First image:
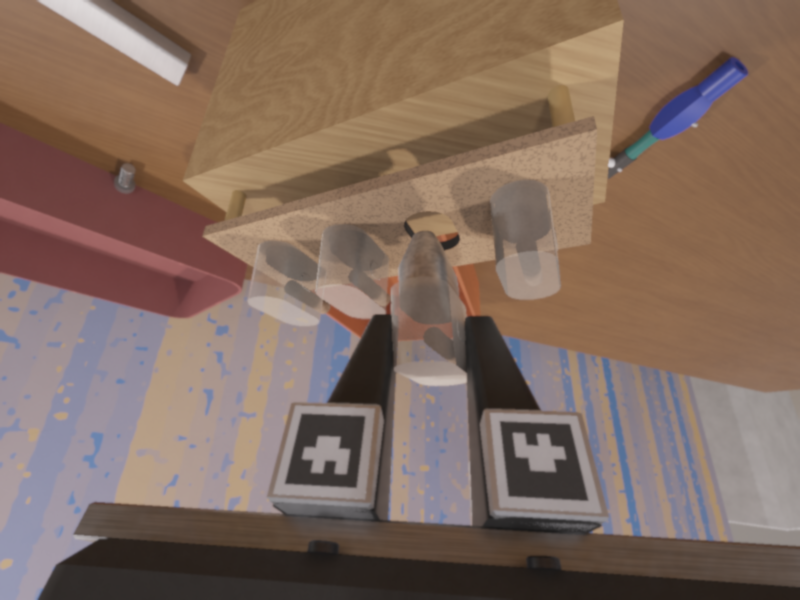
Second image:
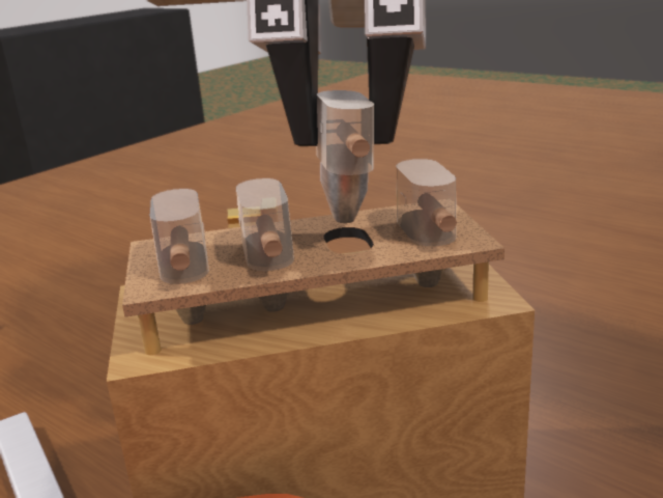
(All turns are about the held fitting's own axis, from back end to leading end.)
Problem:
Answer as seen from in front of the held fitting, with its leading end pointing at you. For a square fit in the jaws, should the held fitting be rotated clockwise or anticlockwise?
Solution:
Anticlockwise

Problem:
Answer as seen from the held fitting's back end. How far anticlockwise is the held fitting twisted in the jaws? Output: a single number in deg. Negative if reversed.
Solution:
+20

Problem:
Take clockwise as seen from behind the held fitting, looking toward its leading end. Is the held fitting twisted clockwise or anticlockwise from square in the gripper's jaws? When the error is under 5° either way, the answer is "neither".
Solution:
Anticlockwise

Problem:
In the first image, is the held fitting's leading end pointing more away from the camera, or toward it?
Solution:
Away

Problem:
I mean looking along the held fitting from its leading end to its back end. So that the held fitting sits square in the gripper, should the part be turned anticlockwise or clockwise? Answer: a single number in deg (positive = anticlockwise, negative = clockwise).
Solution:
+20
